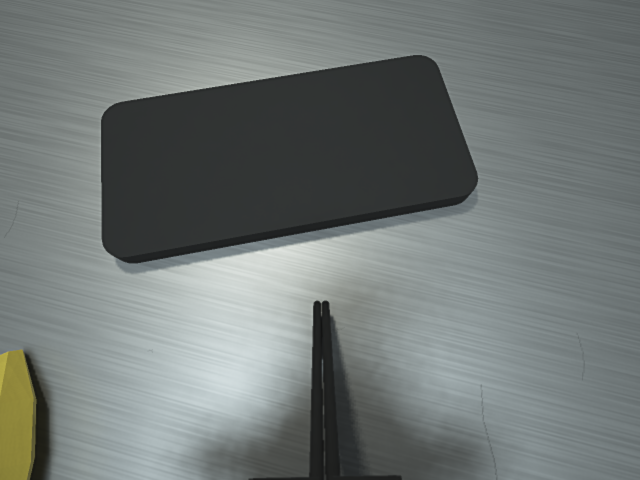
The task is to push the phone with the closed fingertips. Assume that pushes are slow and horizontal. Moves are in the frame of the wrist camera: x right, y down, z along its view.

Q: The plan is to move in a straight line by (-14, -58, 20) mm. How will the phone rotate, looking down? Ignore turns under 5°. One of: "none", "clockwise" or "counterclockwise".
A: none

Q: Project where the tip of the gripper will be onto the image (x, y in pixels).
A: (290, 180)

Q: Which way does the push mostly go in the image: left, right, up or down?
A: up

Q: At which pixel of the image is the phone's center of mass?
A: (284, 152)
